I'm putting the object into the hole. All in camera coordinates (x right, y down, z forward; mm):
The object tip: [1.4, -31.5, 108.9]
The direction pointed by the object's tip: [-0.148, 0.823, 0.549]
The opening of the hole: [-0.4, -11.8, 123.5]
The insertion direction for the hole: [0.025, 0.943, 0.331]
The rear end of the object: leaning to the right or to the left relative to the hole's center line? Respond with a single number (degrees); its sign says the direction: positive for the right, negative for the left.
+10
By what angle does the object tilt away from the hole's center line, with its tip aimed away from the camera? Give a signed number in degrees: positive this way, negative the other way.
+14
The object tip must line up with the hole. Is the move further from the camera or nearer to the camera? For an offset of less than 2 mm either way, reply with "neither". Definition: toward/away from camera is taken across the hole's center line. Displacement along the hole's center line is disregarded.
Further
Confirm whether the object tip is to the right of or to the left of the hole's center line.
Right
